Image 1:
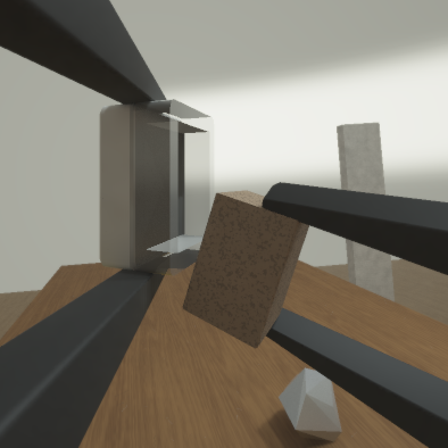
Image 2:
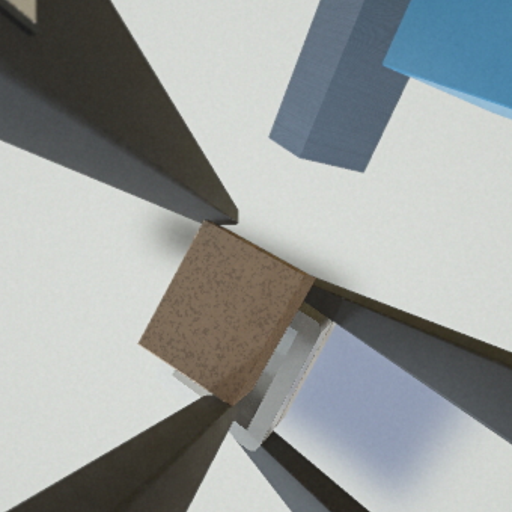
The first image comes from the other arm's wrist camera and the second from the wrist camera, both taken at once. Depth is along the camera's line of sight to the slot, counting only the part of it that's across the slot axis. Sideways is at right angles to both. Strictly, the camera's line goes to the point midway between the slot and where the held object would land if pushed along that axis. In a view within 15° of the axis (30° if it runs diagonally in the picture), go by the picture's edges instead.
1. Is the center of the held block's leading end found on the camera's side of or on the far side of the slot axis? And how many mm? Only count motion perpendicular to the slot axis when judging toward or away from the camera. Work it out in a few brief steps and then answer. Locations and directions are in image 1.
Image 1: leading end at [215, 244], slot at [195, 185]
Image 2: leading end at [240, 308], slot at [230, 355]
Let g be the gap along the axis, d the offset away from image 1's camera, and s the offset downward in image 1
s ≈ 21.6 mm
In image 1 it looks 7.7 mm out along the axis: 0.94 g + 0.33 d - 0.03 s = 7.7
In image 2 it looks -10.6 mm across the axis (down is positive): -0.94 d - 0.33 s = -10.6
Solving: g = 7.6 mm, d = 3.7 mm
Final answer: Far side, 3.7 mm
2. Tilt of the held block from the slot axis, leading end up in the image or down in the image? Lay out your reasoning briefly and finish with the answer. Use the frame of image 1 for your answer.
Leading end at [215, 244]
20 mm back along its center line: [268, 266]
If it were straight, that would be at [271, 249]
The difference has a component of 17.3 px down in the image
At about 2.92 px/mm, that's 17.3 / 2.92 = 5.9 mm
Its rear end leans asin(5.9 / 20) = 17° that way, so its leading end points up in the image
Final answer: Up
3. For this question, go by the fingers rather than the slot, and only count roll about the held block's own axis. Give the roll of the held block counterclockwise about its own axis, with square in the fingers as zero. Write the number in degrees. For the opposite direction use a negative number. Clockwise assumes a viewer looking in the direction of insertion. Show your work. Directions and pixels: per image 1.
Across its leading end, its midline runs from [201, 294] to [231, 192]
Square in the fingers, that would run from [212, 281] to [219, 200]
So it's rolled about 30° clockwise
Final answer: -30
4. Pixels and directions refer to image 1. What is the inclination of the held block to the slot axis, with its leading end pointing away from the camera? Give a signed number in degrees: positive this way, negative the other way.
3
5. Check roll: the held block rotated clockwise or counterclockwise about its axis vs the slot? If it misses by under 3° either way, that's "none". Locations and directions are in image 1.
none
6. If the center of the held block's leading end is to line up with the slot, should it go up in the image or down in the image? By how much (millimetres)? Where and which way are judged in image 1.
Up, 21.6 mm
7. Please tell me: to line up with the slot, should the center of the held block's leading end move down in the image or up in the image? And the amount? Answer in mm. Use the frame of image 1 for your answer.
Up, 21.6 mm
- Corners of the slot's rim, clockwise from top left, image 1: [178, 121], [209, 131], [209, 236], [178, 253]
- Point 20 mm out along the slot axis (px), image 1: [249, 186]
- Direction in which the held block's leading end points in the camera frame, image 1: [-0.82, -0.29, 0.50]
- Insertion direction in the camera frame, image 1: [-0.89, 0.00, 0.45]
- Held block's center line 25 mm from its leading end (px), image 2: [219, 310]
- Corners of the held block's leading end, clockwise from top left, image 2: [230, 232], [313, 278], [252, 387], [173, 336]
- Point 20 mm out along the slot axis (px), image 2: [201, 375]
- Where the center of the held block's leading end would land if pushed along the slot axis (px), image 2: [250, 303]
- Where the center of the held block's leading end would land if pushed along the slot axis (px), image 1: [196, 242]
